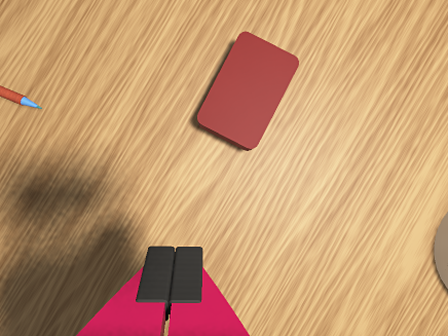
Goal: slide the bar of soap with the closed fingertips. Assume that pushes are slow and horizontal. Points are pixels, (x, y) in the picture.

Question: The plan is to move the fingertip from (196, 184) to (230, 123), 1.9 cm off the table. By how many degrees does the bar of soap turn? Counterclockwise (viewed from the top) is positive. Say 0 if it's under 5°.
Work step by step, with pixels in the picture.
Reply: In the picture, it goes mostly up.
The center of mass is at (246, 93).
The push's line passes through the center of mass.
Pushing up, through the center of mass, slides it with almost no turn.
Answer: 0
